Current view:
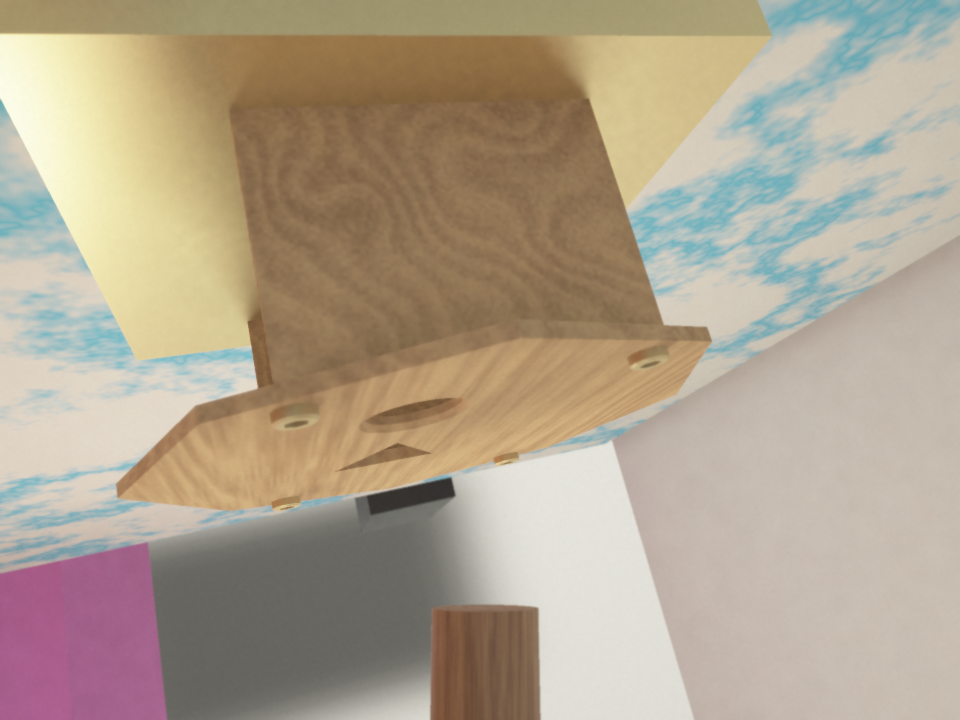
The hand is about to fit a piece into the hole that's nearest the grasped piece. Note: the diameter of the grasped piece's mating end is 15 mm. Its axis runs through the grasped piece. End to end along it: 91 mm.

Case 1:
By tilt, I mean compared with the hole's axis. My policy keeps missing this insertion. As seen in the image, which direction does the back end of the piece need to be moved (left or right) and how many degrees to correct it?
Right, 13.6 degrees

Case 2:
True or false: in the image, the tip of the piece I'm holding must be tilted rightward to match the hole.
False

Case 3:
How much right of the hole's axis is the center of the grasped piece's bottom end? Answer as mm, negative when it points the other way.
3.8

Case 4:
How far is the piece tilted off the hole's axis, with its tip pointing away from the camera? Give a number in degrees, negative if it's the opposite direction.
-1.3

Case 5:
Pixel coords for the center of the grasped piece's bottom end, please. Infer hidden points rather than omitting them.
[485, 607]

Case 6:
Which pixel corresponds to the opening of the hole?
[415, 416]

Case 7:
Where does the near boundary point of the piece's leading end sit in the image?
[487, 611]

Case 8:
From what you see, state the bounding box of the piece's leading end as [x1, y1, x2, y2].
[432, 604, 538, 611]

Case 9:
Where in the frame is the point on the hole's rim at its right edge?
[464, 405]

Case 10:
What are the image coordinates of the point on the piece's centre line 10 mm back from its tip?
[485, 684]

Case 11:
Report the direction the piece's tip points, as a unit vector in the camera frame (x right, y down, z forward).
[0.00, -0.96, 0.27]

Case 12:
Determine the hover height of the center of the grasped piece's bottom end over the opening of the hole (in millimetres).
29.2 mm

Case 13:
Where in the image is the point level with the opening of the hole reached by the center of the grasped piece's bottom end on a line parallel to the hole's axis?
[440, 410]
